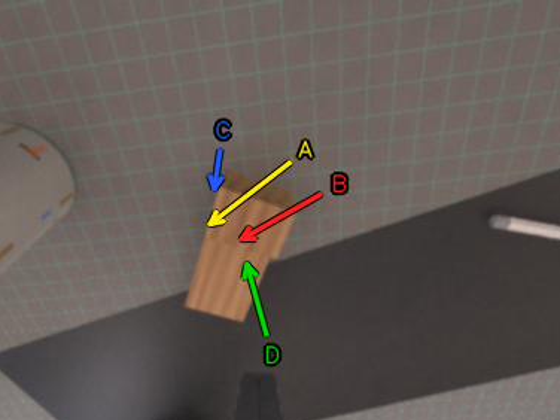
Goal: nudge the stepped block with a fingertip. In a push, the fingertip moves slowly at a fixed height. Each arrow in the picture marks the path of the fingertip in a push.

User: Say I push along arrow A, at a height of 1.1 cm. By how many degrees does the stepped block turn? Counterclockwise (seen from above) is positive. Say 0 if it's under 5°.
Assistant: 28
